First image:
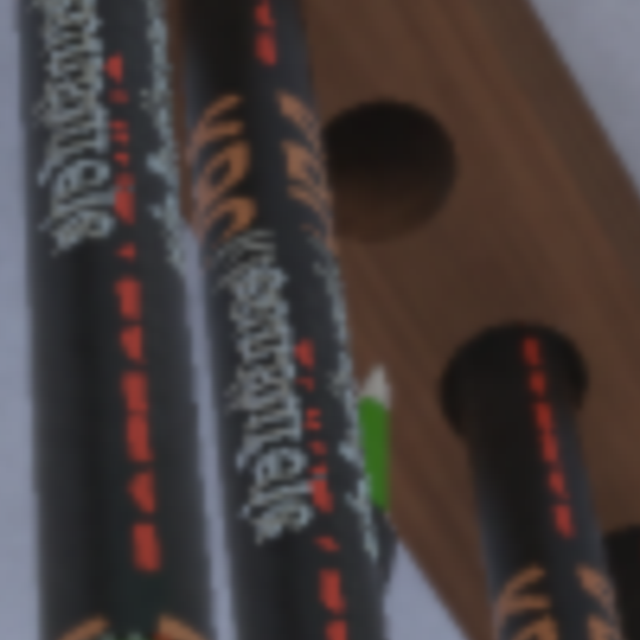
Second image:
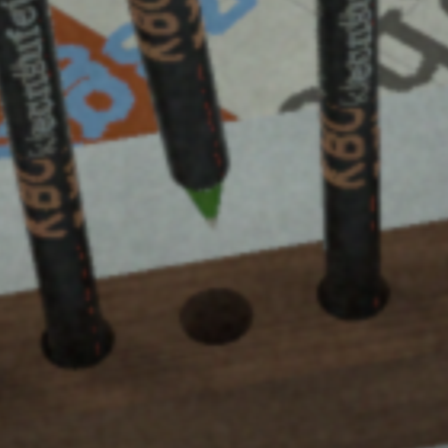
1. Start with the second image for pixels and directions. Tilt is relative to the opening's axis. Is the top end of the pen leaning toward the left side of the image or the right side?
Left side
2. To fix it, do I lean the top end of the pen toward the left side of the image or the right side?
Right side
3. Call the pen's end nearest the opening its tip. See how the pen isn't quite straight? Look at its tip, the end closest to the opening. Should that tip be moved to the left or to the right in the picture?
Left
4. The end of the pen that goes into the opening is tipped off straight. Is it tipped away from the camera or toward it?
away
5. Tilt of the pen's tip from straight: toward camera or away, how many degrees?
Away, 14°
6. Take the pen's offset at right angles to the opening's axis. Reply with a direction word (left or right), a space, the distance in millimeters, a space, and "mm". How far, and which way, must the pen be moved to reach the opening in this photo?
left 1 mm
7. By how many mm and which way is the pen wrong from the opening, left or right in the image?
1 mm right
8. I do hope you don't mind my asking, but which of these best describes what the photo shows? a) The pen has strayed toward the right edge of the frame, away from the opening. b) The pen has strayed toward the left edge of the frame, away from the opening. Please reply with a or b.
a
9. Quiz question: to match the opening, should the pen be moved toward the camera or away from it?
Away from it
